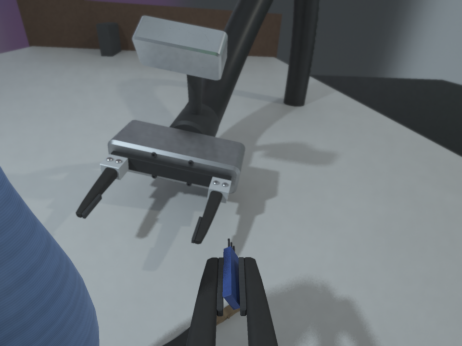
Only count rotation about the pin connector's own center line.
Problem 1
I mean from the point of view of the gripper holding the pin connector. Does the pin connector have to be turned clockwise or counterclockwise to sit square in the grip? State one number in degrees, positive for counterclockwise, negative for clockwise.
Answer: -26
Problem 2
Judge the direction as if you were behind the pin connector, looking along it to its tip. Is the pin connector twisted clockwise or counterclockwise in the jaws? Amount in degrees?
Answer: 26° counterclockwise
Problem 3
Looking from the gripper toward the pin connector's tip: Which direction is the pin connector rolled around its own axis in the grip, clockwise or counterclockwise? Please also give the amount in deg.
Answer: 26° counterclockwise
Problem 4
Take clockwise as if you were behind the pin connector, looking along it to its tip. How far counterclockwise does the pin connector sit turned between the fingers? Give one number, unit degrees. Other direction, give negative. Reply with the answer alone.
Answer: +26
